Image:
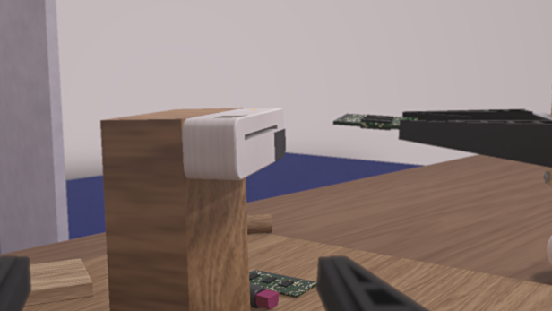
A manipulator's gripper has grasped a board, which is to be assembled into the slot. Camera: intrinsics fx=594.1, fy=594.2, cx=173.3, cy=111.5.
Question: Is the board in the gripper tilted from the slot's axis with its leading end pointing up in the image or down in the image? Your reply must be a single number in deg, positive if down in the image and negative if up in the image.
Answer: -5
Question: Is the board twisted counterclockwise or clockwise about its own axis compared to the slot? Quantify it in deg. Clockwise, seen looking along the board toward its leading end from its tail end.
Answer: Clockwise, 1°
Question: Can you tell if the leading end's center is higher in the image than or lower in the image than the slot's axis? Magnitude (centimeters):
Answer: Higher, 0.55 cm
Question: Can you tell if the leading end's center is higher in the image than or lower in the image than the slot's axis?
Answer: Higher
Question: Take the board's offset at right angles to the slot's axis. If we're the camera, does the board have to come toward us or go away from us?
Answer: toward us
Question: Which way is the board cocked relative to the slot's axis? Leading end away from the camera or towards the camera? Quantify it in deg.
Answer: Towards, 3°
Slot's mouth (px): [262, 131]
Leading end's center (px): [340, 118]
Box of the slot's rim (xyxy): [244, 124, 277, 140]
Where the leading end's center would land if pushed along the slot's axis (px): [263, 119]
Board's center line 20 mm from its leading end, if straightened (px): [389, 117]
